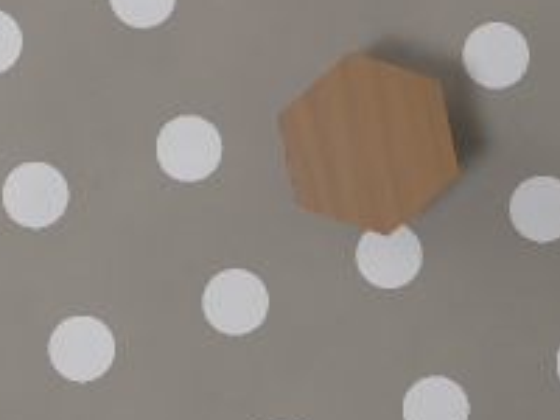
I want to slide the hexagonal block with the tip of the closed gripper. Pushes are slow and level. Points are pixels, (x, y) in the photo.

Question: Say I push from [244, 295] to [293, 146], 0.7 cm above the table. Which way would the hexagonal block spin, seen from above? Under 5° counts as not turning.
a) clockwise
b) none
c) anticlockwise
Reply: a
